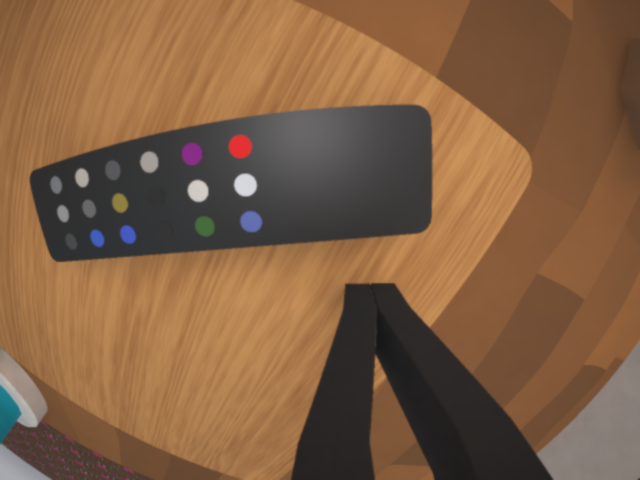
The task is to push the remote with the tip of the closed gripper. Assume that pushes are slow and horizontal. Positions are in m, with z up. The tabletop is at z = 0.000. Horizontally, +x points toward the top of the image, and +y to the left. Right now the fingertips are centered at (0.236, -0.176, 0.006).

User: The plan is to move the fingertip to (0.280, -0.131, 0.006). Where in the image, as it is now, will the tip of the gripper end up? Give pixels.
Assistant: (244, 194)

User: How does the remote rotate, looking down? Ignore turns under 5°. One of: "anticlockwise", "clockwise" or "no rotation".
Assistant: anticlockwise

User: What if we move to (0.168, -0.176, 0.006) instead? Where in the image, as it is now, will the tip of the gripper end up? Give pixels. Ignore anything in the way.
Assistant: (356, 409)

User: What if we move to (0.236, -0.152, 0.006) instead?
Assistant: (308, 304)

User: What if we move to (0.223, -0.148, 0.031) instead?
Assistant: (295, 372)
